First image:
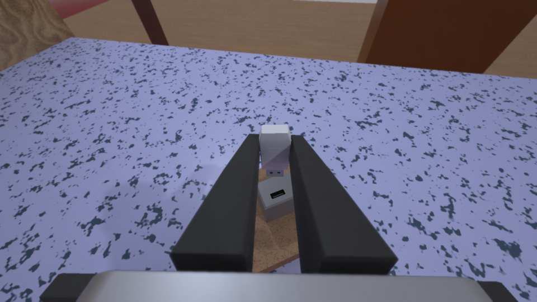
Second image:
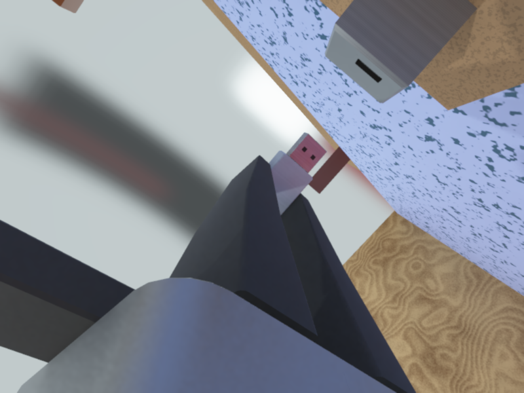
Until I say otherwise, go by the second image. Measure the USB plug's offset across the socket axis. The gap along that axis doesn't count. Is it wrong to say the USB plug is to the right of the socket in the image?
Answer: No
